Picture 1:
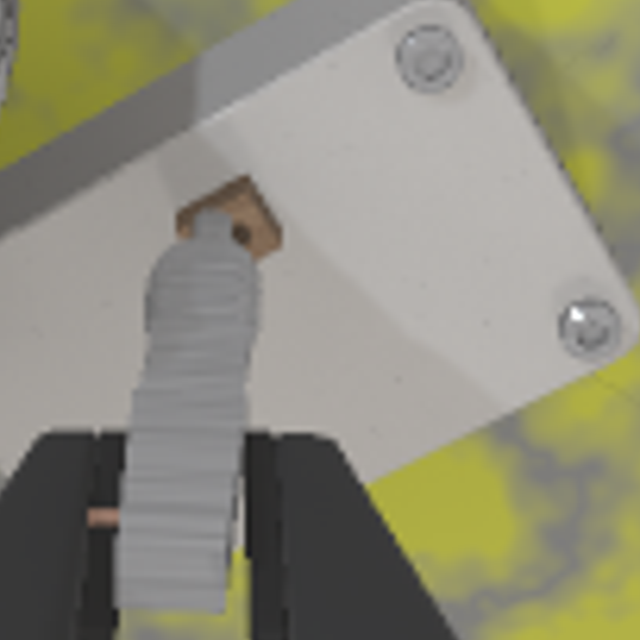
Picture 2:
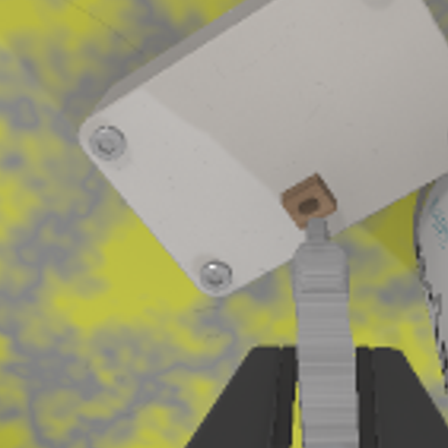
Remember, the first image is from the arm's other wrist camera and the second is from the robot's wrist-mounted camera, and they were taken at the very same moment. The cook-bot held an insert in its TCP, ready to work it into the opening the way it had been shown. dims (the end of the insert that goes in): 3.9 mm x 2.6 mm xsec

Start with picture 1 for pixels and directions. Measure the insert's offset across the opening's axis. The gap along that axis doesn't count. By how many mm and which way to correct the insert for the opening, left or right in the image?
1.5 mm right
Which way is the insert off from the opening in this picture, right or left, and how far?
Left, 1.5 mm
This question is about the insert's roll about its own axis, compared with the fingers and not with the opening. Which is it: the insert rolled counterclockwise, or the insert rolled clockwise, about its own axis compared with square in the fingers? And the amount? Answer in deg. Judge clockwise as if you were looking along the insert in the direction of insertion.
Unclear from this view: somewhere between 31° clockwise and 9° counterclockwise. I'd look again from closer, or from another side.
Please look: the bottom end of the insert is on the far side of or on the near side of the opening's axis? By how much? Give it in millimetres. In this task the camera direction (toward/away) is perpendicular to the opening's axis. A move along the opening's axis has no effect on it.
2.5 mm to the near side
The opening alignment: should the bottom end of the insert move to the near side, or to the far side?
far side
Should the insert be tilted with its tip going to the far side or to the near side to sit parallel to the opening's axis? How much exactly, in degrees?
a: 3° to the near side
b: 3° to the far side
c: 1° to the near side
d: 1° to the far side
a
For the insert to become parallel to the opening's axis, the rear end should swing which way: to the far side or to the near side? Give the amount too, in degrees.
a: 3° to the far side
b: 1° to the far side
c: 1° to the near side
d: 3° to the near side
a
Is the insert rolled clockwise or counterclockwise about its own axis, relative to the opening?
clockwise
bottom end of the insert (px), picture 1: [213, 223]
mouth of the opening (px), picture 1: [229, 239]
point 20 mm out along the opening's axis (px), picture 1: [227, 340]
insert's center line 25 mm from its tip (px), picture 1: [199, 340]
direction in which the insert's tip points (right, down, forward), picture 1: [0.05, -0.33, 0.94]
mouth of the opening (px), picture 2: [308, 207]
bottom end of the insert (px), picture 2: [317, 223]
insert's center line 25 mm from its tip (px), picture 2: [321, 301]
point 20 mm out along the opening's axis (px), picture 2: [307, 260]
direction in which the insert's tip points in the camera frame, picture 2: [-0.05, -0.48, 0.88]
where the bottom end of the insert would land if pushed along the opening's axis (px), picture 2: [317, 219]
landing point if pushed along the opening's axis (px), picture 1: [213, 215]
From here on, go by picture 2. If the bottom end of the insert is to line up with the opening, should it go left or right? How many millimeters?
1.6 mm left
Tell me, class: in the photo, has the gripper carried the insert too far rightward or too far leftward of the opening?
It has carried it too far rightward.
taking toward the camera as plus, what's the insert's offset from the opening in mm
-2.5 mm
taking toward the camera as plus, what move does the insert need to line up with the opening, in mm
+2.5 mm
